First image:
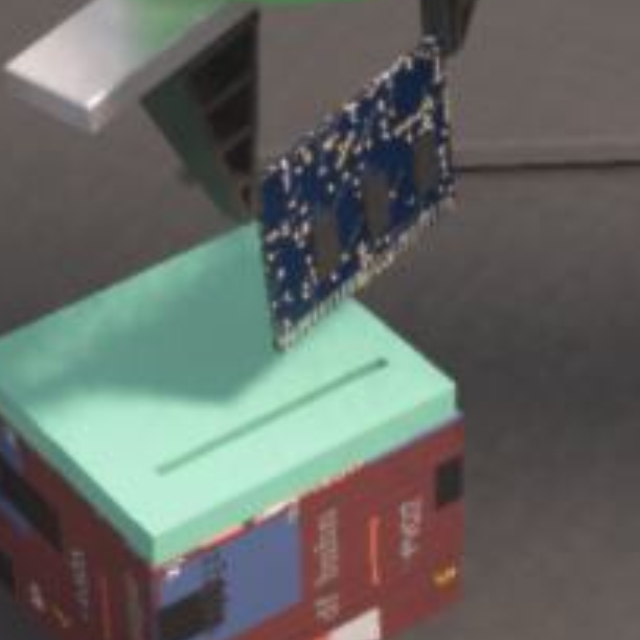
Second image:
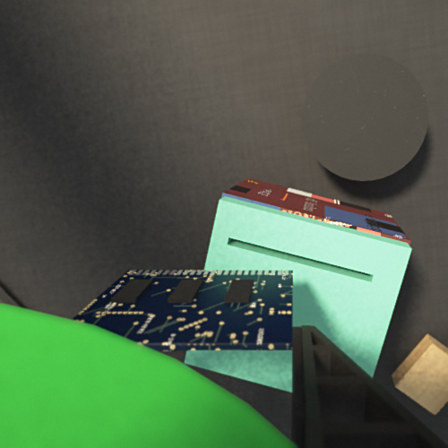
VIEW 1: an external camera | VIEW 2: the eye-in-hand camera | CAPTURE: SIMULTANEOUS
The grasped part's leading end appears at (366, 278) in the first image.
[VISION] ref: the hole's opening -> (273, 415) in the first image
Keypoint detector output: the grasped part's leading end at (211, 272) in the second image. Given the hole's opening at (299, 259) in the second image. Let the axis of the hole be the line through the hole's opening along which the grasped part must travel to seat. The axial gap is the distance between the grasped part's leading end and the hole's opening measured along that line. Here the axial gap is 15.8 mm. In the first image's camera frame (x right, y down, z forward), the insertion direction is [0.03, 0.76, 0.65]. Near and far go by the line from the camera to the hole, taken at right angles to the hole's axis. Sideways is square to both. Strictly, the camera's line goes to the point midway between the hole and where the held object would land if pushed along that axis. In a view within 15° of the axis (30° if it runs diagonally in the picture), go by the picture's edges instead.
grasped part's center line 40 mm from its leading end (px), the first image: (349, 106)
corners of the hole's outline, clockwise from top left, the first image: (152, 469), (381, 356), (389, 364), (160, 477)
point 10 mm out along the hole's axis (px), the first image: (271, 373)
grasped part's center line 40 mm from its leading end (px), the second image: (169, 346)
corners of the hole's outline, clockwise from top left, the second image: (228, 237), (373, 274), (371, 282), (227, 244)
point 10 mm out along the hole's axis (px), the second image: (297, 269)
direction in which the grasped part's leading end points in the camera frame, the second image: [-0.01, -0.16, 0.99]
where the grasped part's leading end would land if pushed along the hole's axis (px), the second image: (224, 256)
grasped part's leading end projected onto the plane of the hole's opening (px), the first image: (367, 344)
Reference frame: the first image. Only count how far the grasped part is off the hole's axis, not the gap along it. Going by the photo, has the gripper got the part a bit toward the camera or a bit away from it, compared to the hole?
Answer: A bit away from the camera, 19 mm.
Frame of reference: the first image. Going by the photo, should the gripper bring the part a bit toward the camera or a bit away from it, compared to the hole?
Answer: A bit toward the camera, 19 mm.
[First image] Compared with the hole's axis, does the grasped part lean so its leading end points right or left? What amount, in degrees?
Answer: right, 4 deg
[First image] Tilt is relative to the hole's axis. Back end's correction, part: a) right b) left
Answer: a
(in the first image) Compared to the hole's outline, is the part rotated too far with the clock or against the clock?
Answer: against
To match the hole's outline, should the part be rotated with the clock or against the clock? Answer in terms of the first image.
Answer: with
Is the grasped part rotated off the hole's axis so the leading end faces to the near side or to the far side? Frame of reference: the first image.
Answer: far side
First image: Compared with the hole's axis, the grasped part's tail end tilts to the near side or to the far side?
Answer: near side
